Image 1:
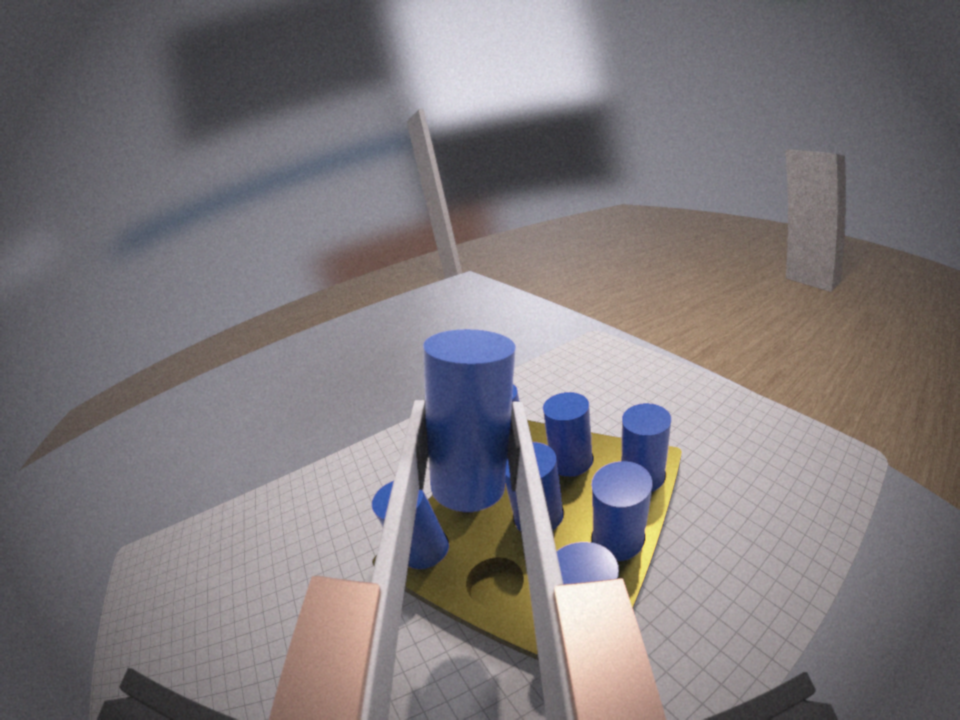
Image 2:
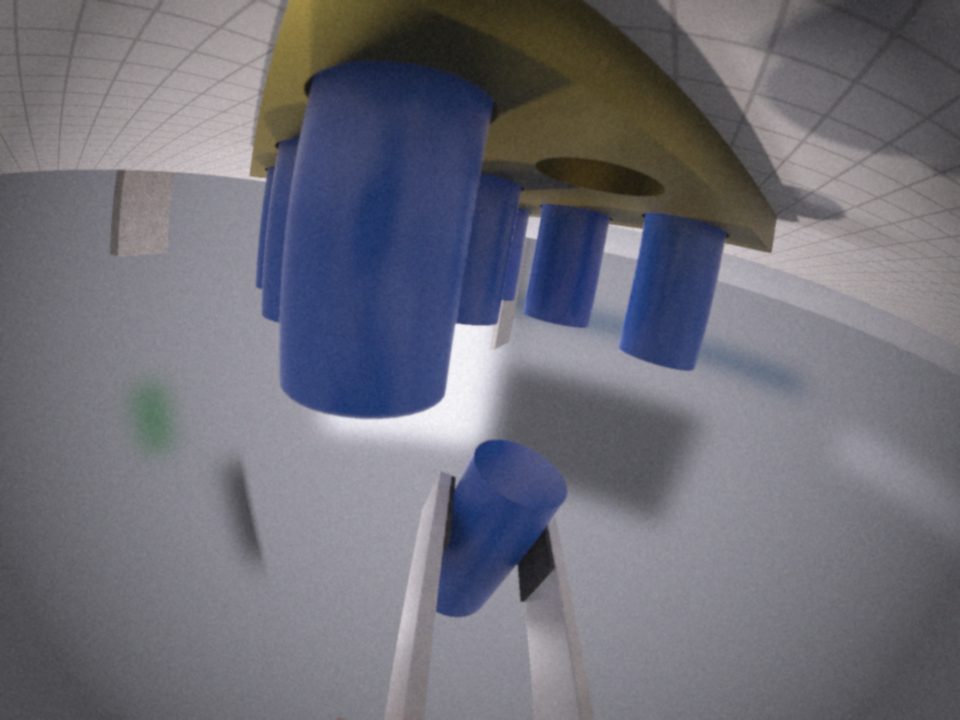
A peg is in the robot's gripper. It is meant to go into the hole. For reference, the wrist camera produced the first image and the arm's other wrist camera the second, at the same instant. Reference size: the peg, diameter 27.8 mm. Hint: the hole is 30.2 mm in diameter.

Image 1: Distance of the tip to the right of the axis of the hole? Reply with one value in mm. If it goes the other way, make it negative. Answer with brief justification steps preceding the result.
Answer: Tip at [467, 484], hole at [494, 580]
Gap along the axis ≈ 75.7 mm
Pushed straight in, it lands at [502, 580]
Its miss has a component of 7.3 px to the right
Scale that way ≈ 1.95 px/mm
Offset = 7.3 / 1.95 = 3.7 mm
So: +3.7

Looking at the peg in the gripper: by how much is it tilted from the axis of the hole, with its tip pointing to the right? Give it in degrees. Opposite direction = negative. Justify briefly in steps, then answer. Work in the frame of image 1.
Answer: Tip at [467, 484]
50 mm back along its center line: [469, 363]
If it were straight, that would be at [429, 371]
The difference has a component of 40.1 px to the right
At about 3.28 px/mm, that's 40.1 / 3.28 = 12.2 mm
Its rear end leans asin(12.2 / 50) = 14° that way, so its tip points to the left
So: -14
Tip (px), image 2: [522, 471]
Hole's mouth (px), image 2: [600, 178]
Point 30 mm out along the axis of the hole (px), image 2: [576, 304]
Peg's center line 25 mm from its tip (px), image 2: [485, 530]
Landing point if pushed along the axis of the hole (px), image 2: [583, 174]

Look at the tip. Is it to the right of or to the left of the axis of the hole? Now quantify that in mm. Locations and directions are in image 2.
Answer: 3.8 mm left

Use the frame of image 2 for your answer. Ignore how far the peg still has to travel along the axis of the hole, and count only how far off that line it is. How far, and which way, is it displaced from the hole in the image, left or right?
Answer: 3.8 mm left
